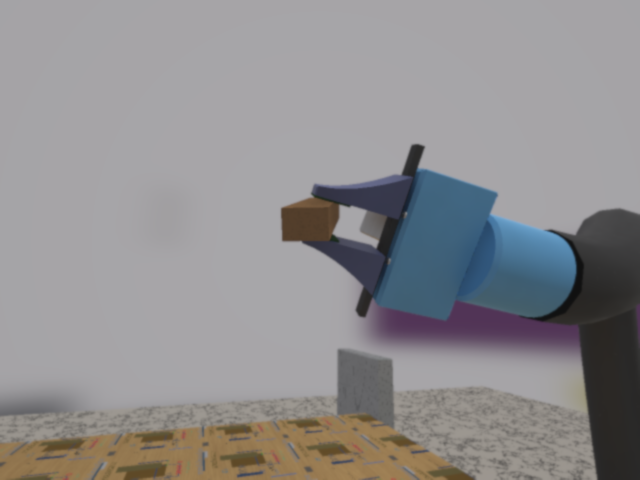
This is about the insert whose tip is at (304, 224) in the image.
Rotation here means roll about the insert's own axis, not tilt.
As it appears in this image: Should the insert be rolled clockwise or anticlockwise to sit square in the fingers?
clockwise

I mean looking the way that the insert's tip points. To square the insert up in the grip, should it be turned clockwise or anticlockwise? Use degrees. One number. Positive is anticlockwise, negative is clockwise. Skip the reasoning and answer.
18.0

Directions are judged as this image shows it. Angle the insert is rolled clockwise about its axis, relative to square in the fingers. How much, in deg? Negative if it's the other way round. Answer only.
-18.0

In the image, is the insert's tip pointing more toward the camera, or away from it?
toward
